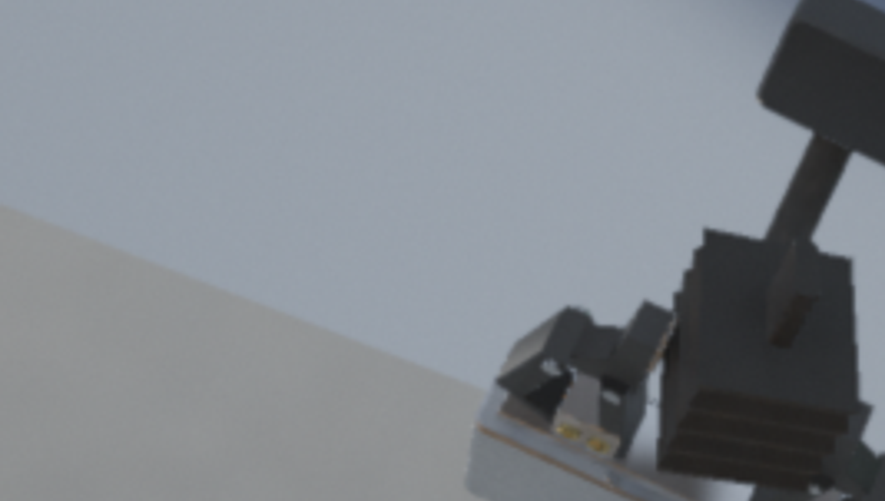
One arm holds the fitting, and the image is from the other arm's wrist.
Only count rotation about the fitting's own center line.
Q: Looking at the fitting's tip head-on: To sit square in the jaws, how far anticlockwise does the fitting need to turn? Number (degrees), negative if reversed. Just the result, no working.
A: -18

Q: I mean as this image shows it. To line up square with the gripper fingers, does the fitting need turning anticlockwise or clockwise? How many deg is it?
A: Clockwise, 18°

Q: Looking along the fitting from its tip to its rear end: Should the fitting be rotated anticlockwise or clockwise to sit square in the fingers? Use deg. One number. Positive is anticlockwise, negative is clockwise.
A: -18
